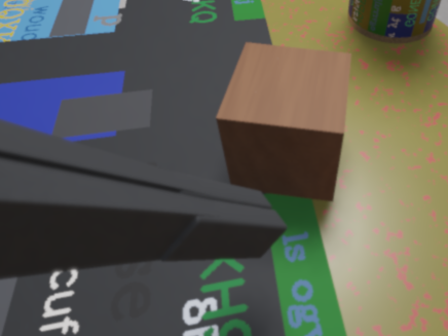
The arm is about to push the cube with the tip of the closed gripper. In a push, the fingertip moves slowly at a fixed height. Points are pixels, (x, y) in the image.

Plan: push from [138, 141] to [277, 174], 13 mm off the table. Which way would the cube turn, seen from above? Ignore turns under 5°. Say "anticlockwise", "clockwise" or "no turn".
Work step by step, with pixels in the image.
In the image, it goes mostly right.
The center of mass is at [289, 122]. Projected to the push's height, it's at [289, 139].
The push's line passes below the center of mass.
Pushing right, below the center of mass, turns it counterclockwise.
Answer: anticlockwise
